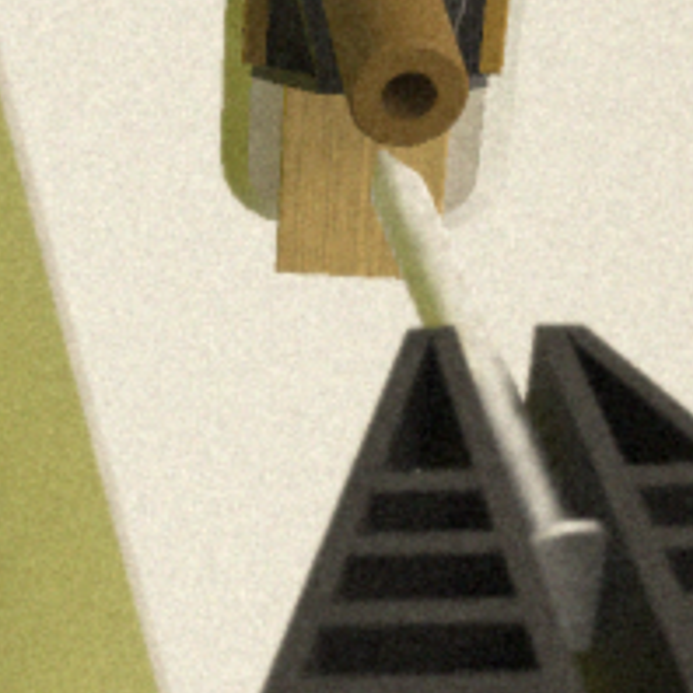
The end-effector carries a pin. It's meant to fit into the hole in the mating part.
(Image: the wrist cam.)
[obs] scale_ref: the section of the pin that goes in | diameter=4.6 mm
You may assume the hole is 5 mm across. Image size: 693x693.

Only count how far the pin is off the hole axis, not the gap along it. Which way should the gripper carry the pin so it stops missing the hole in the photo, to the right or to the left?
It should carry it to the right.
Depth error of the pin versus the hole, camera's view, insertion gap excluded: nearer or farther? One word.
nearer
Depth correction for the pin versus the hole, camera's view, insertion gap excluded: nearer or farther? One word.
farther
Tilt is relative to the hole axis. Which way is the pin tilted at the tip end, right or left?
Left
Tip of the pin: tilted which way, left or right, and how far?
4.5° to the left
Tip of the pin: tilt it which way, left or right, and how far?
4.5° to the right
